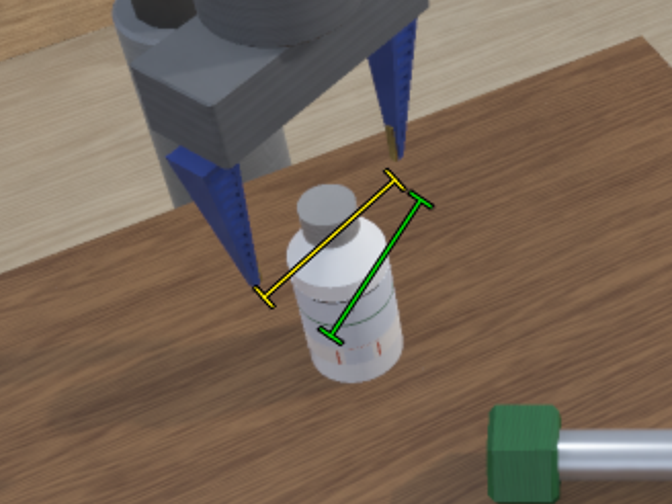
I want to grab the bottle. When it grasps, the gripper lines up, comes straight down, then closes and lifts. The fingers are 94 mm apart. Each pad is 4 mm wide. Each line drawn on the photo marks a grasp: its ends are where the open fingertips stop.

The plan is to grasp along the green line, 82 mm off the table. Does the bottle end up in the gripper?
No.
